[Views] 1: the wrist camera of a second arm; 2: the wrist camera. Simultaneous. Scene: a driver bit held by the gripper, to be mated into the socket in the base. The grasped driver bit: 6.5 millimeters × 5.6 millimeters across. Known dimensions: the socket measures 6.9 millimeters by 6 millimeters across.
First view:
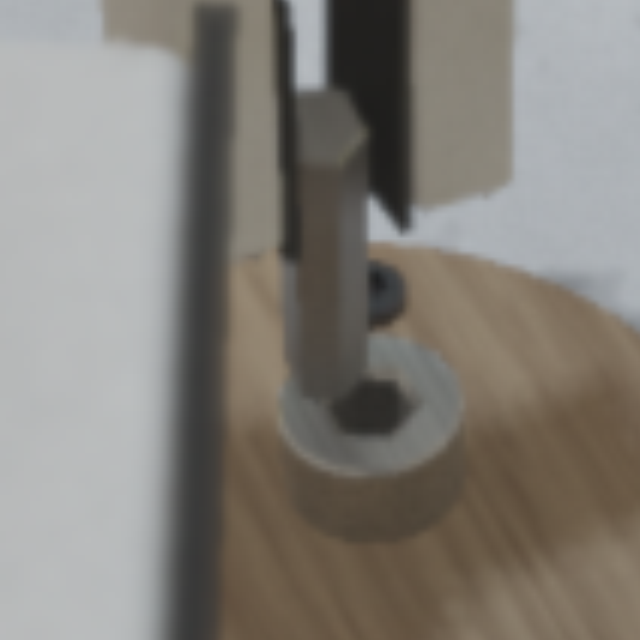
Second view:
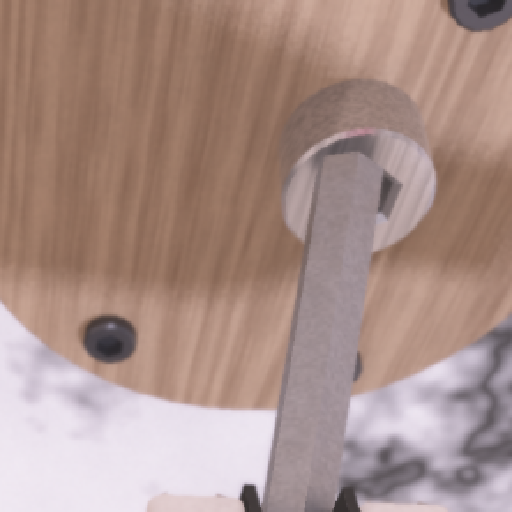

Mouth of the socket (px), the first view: (369,401)
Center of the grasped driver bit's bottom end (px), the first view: (325,368)
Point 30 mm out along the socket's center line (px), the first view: (348,128)
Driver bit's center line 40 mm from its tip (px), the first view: (321,166)
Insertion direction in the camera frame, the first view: [0.01, 0.70, 0.71]
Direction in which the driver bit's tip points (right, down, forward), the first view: [-0.05, 0.39, 0.92]
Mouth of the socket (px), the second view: (357,198)
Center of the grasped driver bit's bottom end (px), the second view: (349,169)
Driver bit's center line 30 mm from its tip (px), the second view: (303,463)
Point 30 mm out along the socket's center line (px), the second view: (389,425)
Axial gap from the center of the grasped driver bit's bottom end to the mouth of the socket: 1 mm
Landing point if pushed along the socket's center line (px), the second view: (348,162)
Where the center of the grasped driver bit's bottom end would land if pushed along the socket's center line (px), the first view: (326,377)
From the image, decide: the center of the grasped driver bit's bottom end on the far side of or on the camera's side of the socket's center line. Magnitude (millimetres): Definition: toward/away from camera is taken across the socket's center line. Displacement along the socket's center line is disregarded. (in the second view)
Camera's side, 4 mm
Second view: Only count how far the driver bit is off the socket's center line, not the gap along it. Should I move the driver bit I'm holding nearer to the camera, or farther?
I should move it farther.
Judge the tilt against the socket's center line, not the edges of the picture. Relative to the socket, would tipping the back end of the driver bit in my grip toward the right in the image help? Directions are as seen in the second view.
Yes
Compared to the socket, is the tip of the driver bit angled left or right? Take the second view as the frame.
Right.
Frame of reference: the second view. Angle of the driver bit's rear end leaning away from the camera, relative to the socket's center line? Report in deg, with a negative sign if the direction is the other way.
+17
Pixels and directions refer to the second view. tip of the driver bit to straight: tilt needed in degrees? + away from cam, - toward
+17°
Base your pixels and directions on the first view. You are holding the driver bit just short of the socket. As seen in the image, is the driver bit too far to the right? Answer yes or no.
No
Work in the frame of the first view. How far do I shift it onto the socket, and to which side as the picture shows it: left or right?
3 mm to the right
